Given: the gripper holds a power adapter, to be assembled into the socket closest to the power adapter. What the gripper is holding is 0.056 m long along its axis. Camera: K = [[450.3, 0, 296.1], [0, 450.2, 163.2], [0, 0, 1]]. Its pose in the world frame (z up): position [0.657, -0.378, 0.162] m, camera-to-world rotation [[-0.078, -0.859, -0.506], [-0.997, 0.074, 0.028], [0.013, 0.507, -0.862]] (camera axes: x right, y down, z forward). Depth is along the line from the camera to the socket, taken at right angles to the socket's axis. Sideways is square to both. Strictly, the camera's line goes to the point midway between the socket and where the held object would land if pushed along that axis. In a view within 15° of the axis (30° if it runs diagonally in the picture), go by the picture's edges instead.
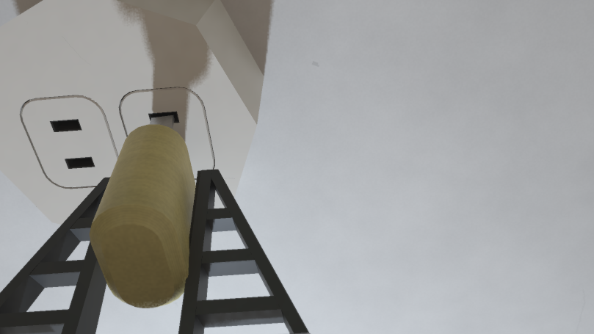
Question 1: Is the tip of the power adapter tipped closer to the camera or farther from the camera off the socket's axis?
Farther
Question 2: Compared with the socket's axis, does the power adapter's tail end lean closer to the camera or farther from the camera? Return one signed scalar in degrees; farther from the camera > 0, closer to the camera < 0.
-4
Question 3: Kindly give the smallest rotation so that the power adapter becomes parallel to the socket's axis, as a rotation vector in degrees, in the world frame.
[-8, 0, 0]
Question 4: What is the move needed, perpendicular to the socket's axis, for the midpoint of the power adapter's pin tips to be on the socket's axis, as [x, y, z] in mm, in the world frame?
[-0.2, 0.0, 0.0]
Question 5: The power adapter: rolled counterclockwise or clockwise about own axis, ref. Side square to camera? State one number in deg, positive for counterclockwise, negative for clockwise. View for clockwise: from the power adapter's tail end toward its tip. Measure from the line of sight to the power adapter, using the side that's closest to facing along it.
23
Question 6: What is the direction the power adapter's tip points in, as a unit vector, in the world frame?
[0.00, 0.13, -0.99]
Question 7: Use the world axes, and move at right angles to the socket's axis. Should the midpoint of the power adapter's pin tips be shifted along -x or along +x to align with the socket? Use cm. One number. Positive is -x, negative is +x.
0.02
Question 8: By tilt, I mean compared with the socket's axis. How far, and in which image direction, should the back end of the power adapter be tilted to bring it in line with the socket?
6° to the left
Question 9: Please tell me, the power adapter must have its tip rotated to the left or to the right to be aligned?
To the right.
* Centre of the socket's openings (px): x=168, y=137
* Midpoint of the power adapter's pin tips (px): x=168, y=137
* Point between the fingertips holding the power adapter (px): x=163, y=179
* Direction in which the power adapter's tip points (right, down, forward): [-0.15, -0.50, 0.86]
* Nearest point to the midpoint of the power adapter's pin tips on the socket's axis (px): x=168, y=138
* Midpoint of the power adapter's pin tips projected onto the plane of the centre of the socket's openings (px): x=168, y=136
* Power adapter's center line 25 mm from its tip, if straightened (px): x=144, y=183
